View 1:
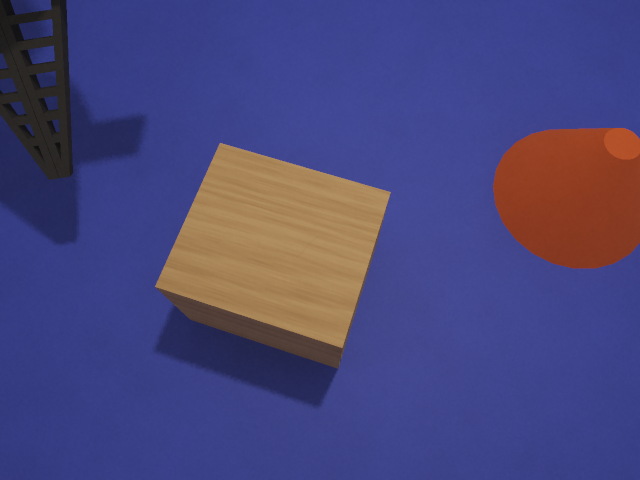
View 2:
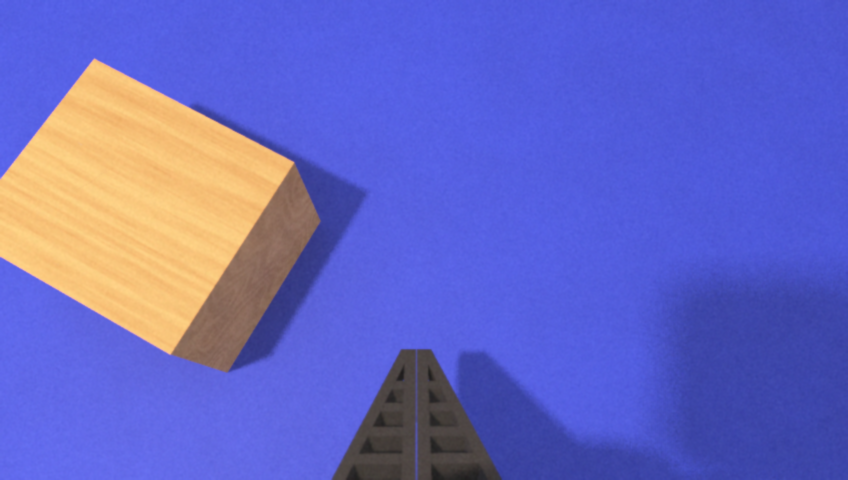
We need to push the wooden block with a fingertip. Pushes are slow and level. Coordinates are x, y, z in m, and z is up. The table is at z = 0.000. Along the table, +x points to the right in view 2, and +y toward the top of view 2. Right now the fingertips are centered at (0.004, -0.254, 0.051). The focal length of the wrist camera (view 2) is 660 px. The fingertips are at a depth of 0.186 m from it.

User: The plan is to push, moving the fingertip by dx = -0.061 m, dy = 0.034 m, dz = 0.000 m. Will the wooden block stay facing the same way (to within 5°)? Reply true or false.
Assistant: true
